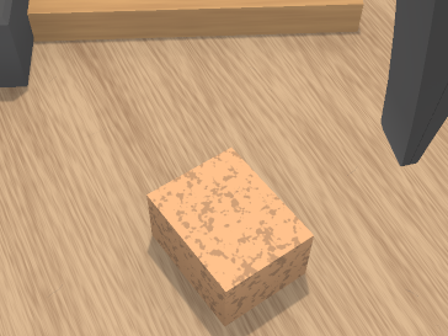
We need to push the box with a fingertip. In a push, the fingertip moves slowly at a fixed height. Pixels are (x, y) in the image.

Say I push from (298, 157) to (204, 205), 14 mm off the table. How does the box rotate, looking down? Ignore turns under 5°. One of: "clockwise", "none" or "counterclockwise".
counterclockwise
